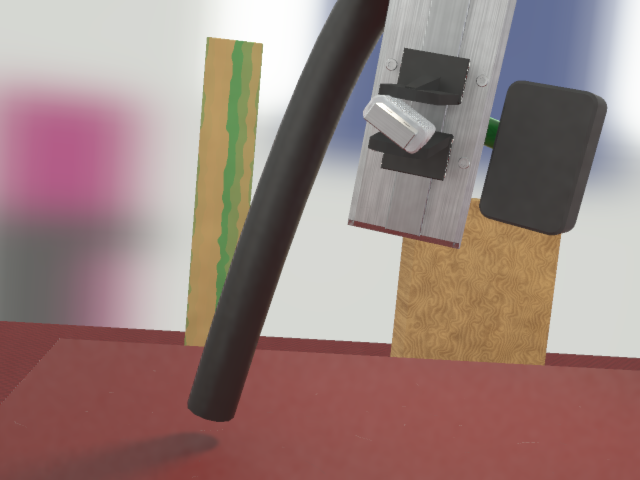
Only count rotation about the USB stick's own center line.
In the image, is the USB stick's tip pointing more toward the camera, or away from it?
Toward

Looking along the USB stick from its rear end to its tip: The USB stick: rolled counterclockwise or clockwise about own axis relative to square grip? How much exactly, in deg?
26.4 deg counterclockwise
